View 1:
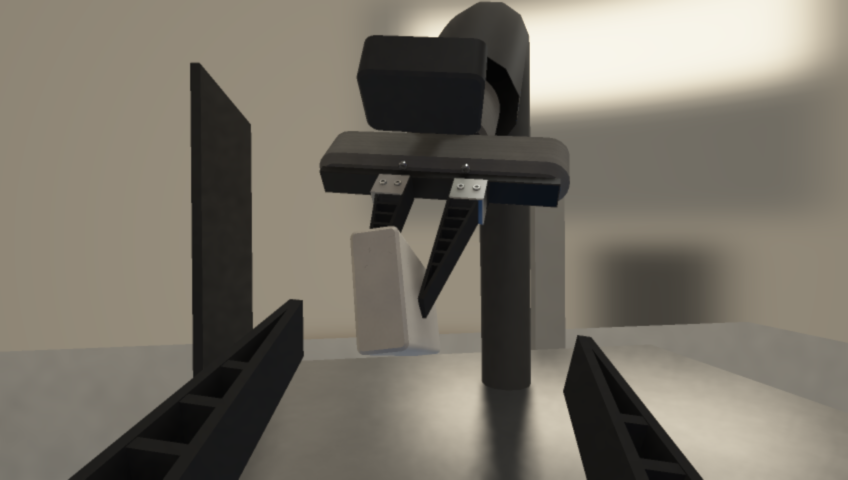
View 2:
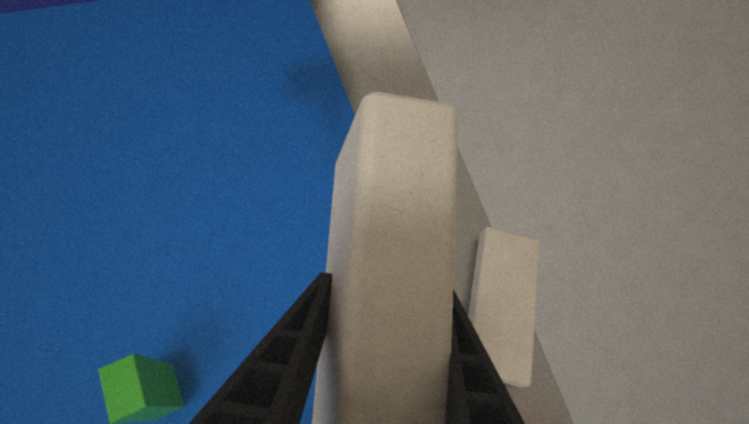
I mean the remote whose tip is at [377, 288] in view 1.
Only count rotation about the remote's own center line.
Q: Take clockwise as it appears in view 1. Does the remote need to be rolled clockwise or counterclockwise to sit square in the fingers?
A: Clockwise
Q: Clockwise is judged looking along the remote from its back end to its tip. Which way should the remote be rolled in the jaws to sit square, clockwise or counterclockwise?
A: Counterclockwise
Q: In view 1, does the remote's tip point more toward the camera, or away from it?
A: Toward
